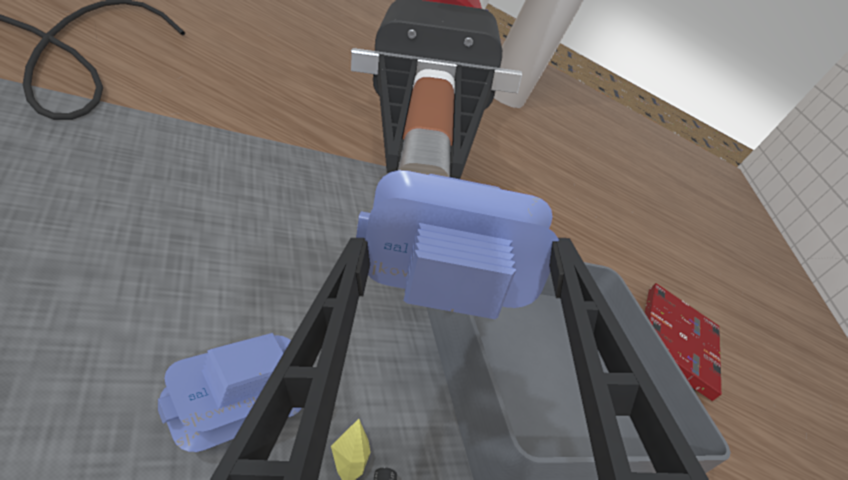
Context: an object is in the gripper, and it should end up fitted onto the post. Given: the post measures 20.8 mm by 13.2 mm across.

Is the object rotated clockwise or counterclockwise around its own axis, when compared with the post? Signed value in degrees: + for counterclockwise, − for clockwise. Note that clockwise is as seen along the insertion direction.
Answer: -4
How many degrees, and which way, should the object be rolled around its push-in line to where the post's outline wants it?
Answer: 4° counterclockwise.
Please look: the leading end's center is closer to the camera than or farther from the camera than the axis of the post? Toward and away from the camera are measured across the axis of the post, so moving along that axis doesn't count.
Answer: Closer
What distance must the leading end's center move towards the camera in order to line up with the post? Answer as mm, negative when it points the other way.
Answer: -8.3
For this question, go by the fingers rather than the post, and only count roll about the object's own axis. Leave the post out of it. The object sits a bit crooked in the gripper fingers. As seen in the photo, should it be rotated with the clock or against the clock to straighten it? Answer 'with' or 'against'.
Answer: against
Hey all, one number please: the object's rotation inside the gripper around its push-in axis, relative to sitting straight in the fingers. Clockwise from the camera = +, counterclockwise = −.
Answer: 13°
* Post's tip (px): (423, 178)
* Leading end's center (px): (459, 201)
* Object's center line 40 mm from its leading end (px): (458, 276)
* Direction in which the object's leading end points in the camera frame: [0.06, -0.59, 0.81]
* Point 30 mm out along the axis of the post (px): (417, 221)
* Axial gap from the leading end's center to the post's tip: 28.9 mm
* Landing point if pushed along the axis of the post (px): (459, 162)
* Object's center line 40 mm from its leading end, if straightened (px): (458, 276)
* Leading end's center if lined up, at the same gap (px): (418, 219)
